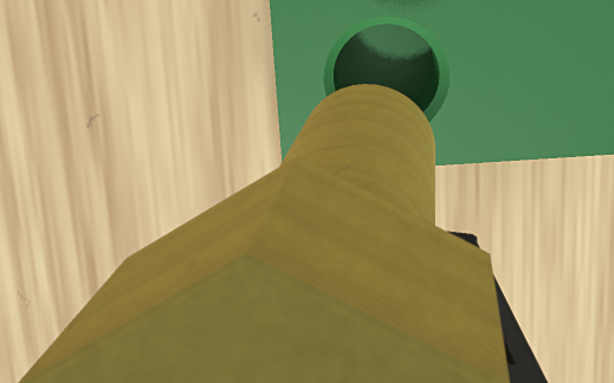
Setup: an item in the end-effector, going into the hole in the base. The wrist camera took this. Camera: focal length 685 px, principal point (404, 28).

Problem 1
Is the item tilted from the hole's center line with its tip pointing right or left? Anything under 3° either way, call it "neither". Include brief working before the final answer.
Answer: Tip at (369, 145)
50 mm back along its center line: (320, 321)
If it were straight, that would be at (378, 325)
The difference has a component of 57.5 px left
At about 10.1 px/mm, that's 57.5 / 10.1 = 5.7 mm
Its back end leans asin(5.7 / 50) = 7° that way, so its tip points right
Final answer: Right

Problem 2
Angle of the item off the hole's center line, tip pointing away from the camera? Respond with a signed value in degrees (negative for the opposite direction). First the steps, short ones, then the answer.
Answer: If it were straight, the item would be seen about 21° from end-on
It's seen about 21° from end-on
Its back end leans 21 - 21 = 0°
Final answer: 0

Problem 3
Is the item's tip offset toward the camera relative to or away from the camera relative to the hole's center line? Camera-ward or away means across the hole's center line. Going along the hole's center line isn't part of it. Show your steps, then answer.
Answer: Tip at (369, 145), hole at (387, 78)
Gap along the axis ≈ 31.2 mm
Pushed straight in, it lands at (366, 93)
Its miss has a component of 12.7 px away from the camera
Scale that way ≈ 4.47 px/mm
Offset = 12.7 / 4.47 = 2.8 mm
Final answer: Away

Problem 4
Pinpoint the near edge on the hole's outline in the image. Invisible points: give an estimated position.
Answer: (381, 26)

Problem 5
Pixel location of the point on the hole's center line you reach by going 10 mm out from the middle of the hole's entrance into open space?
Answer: (389, 91)

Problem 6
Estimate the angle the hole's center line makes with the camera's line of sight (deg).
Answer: 15°

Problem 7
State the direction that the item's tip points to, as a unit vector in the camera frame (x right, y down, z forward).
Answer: [0.05, -0.18, 0.98]
